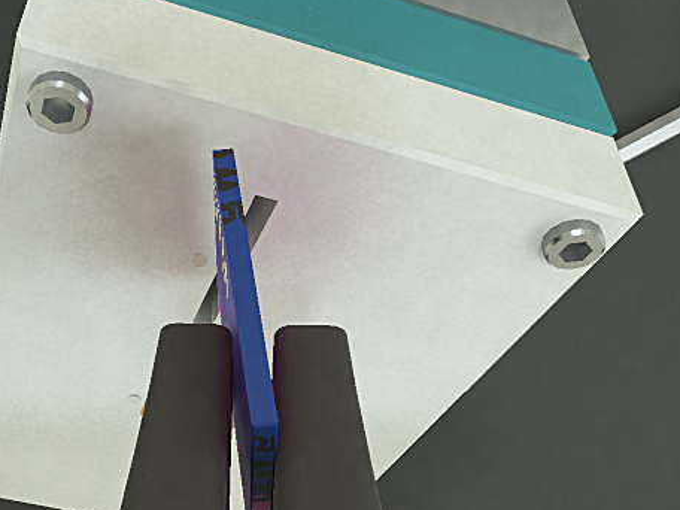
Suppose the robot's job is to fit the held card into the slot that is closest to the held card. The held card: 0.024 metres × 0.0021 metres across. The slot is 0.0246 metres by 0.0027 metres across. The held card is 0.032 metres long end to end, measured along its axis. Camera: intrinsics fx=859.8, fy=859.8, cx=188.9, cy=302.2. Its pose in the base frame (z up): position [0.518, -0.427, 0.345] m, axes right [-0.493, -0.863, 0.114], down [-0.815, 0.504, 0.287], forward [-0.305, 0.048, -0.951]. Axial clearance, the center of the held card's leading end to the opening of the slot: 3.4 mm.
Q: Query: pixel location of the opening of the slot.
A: (231, 266)
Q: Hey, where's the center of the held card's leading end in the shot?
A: (224, 228)
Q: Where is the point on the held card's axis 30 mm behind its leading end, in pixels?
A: (259, 471)
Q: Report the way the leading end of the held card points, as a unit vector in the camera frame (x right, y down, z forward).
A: [-0.08, -0.79, 0.61]
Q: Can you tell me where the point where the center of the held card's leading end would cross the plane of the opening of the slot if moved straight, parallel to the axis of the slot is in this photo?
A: (225, 207)
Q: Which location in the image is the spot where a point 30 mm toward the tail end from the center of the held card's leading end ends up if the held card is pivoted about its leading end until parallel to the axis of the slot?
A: (213, 466)
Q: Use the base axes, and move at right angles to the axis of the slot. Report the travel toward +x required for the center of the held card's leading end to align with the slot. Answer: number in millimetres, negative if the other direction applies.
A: -8.1
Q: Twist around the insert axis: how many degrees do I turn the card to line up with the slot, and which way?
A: 19°, clockwise
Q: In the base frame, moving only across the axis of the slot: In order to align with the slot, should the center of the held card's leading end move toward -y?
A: No
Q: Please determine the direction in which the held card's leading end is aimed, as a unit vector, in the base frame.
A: [0.49, -0.30, -0.82]
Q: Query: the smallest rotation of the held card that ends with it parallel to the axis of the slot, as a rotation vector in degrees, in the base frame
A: [-5, 5, -5]
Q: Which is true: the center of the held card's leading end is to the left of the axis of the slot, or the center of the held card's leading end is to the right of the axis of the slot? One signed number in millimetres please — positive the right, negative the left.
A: -1.0
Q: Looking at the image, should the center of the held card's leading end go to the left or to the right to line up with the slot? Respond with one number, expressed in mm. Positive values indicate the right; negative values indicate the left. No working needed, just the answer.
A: 1.0
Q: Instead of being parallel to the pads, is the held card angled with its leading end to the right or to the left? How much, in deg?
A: Left, 8°
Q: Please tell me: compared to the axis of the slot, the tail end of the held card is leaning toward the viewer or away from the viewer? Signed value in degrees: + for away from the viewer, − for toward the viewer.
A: 2
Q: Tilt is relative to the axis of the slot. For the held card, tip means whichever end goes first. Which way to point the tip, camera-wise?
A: Away from the camera.
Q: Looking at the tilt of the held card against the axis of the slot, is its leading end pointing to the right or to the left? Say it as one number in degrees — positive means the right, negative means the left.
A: -8
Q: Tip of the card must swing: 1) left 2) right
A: 2
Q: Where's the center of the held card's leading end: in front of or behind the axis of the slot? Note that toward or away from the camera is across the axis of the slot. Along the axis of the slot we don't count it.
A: In front
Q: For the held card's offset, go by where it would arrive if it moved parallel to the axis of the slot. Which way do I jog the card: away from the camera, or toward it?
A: away
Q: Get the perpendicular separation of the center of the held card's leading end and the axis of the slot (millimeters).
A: 10.1 mm
